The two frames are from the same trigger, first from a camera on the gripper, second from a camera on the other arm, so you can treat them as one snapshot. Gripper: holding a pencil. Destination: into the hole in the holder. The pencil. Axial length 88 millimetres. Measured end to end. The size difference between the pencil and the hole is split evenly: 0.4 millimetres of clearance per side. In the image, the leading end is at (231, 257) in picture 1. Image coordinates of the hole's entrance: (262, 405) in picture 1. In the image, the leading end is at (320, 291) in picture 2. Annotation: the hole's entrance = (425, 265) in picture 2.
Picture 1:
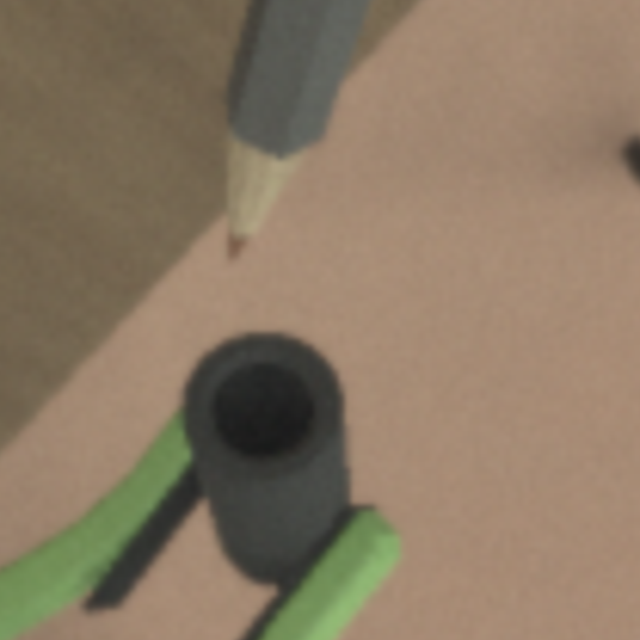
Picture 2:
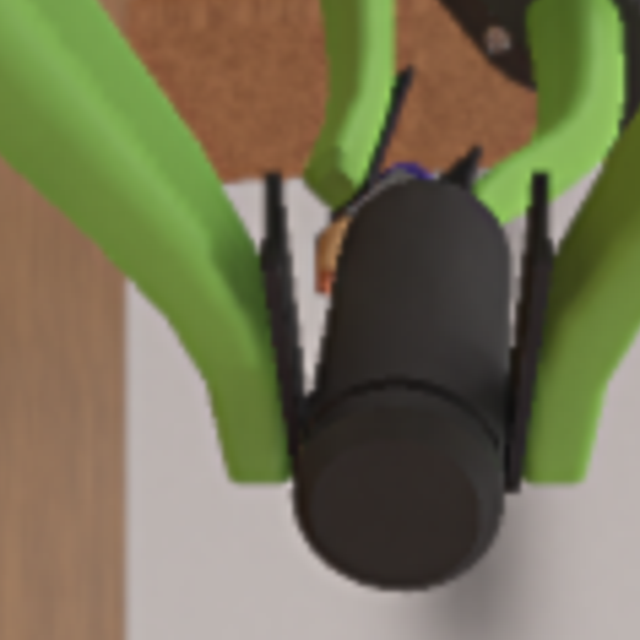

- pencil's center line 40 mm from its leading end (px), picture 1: (305, 11)

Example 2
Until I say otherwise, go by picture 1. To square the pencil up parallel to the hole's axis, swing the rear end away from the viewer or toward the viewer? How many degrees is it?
toward, 6°
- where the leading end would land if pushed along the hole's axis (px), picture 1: (237, 290)
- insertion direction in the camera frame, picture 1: [0.00, 0.37, 0.93]
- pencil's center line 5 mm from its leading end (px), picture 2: (327, 283)
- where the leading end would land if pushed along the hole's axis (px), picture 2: (312, 329)

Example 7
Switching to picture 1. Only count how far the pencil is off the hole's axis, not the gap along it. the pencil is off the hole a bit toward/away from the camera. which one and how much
away, 14.1 mm

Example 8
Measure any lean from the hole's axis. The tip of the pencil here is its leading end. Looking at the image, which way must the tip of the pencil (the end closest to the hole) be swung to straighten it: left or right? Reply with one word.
right

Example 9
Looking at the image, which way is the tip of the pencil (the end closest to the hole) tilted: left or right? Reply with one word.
left
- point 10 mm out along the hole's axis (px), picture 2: (430, 223)
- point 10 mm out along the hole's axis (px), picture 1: (255, 371)

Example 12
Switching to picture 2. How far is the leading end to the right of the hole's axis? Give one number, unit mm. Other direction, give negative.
-10.6

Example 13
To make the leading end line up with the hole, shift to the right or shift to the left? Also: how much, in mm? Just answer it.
right, 10.6 mm
